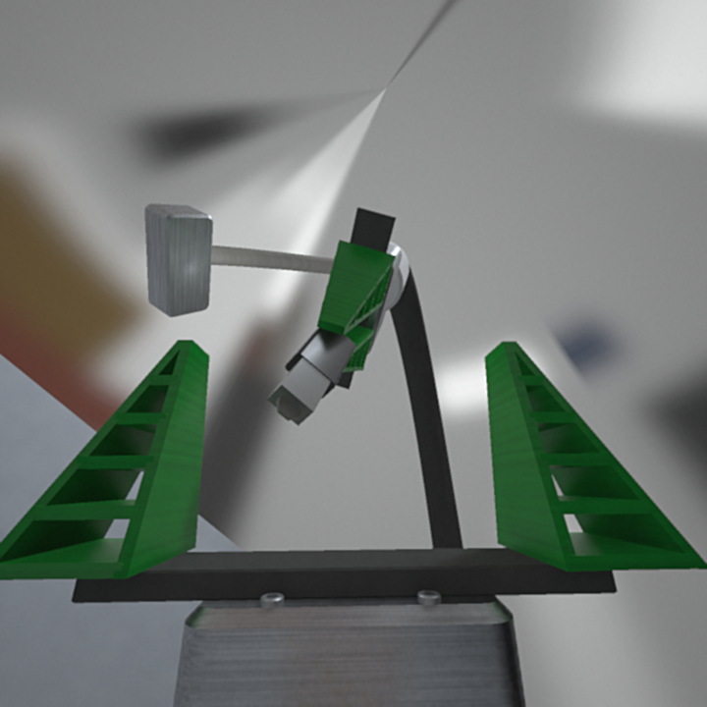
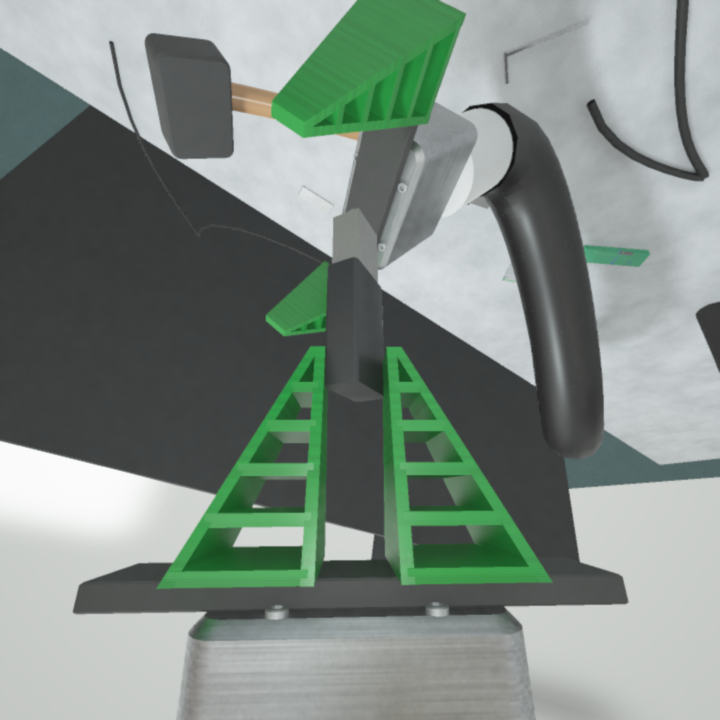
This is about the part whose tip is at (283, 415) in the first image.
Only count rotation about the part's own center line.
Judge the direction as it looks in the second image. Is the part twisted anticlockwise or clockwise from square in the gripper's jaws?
Anticlockwise

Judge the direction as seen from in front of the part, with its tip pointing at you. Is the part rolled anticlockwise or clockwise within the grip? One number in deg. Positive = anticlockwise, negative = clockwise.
-28

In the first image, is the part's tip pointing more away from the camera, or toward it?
Toward

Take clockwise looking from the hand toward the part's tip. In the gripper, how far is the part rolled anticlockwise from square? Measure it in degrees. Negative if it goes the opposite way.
28

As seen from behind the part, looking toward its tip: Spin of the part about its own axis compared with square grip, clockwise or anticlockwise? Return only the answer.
Anticlockwise
